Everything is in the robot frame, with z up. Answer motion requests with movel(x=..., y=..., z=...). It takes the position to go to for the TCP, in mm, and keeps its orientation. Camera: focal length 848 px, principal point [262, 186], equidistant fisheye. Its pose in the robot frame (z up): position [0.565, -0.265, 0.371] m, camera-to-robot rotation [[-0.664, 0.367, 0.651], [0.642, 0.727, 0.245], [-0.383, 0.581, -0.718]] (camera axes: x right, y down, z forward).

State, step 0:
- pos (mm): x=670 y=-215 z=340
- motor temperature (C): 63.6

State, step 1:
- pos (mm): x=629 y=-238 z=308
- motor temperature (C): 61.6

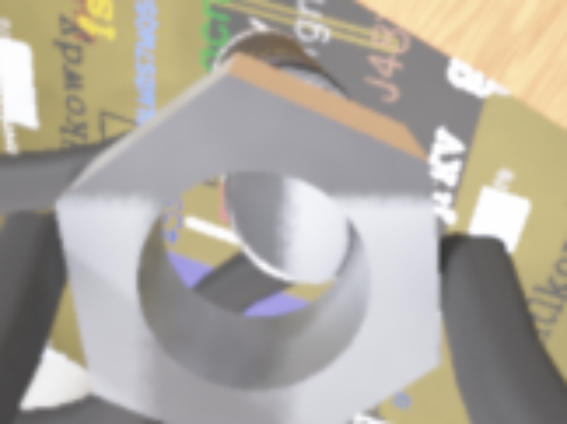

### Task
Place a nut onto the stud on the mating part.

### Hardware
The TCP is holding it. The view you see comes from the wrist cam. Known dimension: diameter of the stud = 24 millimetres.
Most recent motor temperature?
61.6 C

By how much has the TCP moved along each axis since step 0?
x=-41 y=-23 z=-32

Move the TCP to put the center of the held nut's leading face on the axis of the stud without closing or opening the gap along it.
movel(x=623, y=-235, z=304)
